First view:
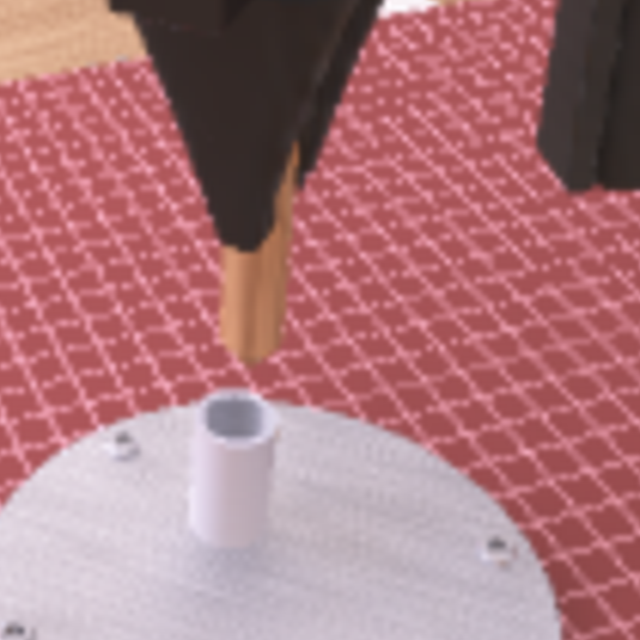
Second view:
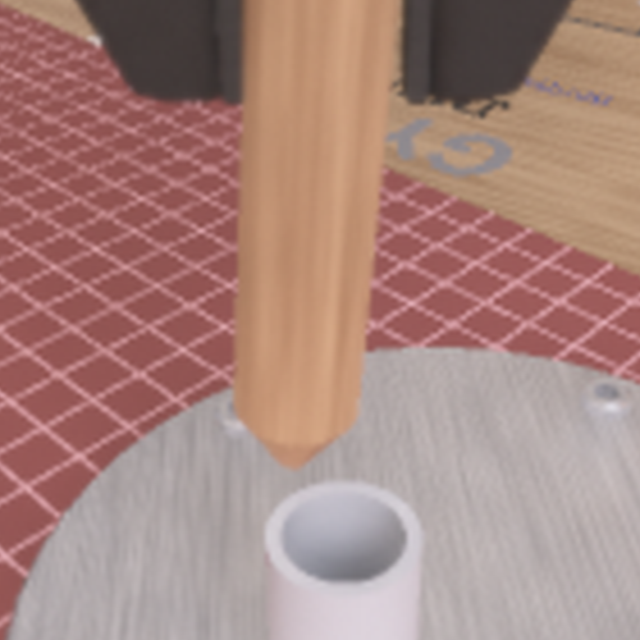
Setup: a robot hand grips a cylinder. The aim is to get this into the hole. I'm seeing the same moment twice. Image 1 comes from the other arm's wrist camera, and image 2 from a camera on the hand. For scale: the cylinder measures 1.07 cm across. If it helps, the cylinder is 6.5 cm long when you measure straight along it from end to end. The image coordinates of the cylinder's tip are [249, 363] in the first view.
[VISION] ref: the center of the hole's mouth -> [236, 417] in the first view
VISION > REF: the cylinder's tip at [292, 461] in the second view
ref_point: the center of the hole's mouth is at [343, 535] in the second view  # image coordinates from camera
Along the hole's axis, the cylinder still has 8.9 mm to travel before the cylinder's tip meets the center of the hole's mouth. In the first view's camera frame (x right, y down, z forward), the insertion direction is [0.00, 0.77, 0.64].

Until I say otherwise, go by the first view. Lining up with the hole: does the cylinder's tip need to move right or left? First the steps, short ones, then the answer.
Bottom at [249, 363], hole at [236, 417]
Gap along the axis ≈ 8.9 mm
Pushed straight in, it lands at [246, 401]
Its miss has a component of 8.8 px right
Scale that way ≈ 5.74 px/mm
Offset = 8.8 / 5.74 = 1.5 mm
So: Left

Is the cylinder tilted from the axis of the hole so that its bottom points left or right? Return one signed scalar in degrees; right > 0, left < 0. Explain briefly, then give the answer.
Bottom at [249, 363]
20 mm back along its center line: [255, 273]
If it were straight, that would be at [258, 268]
The difference has a component of 2.6 px left
At about 6.16 px/mm, that's 2.6 / 6.16 = 0.4 mm
Its rear end leans asin(0.4 / 20) = 1° that way, so its bottom points right
So: 1

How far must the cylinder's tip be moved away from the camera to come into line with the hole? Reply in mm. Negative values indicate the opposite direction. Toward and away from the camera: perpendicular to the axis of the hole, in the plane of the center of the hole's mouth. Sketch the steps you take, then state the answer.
The first view: bottom at [249, 363], hole at [236, 417]
The second view: bottom at [292, 461], hole at [343, 535]
Let g be the gap along the axis, d the offset away from the first view's camera, and s the offset to the right in the first view
s ≈ 1.5 mm
In the first view it looks 9.5 mm out along the axis: 0.74 g + 0.67 d = 9.5
In the second view it looks -4.5 mm across the axis (right is positive): -0.94 d - 0.33 s = -4.5
Solving: g = 9.0 mm, d = 4.3 mm
So: -4.3
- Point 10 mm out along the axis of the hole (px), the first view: [239, 373]
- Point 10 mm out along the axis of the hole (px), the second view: [344, 452]
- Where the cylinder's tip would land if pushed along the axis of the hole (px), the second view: [294, 534]
